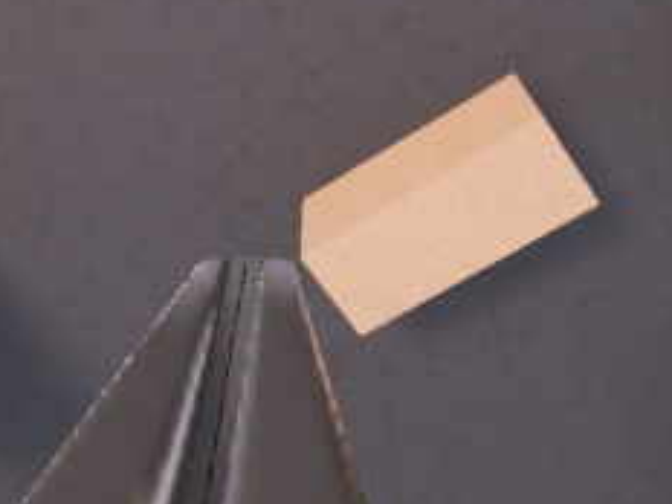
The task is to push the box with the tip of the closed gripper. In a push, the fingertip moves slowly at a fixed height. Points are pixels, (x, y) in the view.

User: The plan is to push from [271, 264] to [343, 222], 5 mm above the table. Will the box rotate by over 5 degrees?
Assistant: No.
